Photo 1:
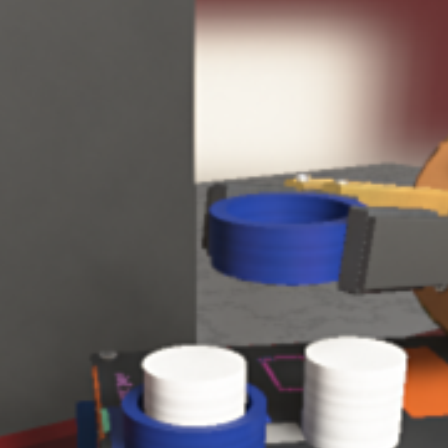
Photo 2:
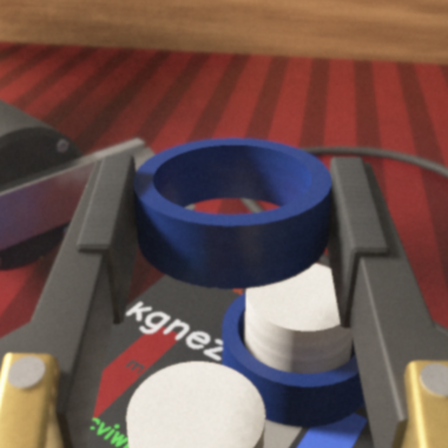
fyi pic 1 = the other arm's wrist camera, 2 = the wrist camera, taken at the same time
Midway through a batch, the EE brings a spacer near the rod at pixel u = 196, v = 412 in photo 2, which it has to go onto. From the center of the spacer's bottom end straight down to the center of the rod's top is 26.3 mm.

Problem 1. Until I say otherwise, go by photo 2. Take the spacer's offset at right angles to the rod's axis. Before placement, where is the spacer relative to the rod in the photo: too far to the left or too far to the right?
It's too far to the right.
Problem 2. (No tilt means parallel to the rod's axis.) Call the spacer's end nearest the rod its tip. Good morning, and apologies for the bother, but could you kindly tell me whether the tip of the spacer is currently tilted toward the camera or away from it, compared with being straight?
Toward
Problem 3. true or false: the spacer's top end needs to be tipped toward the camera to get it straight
true
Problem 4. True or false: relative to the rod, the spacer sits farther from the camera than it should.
True
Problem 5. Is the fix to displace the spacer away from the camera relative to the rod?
No
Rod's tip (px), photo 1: (355, 353)
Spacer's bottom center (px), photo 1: (287, 262)
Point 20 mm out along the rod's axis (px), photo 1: (361, 278)
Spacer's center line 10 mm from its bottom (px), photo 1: (289, 220)
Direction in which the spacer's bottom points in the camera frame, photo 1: [0.01, 0.90, 0.43]
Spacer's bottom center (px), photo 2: (232, 233)
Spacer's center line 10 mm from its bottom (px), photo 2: (231, 188)
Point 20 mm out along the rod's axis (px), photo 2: (194, 328)
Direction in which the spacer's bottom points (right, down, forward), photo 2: [0.02, 0.91, 0.40]
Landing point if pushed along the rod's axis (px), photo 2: (231, 337)
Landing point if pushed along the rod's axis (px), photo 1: (283, 365)
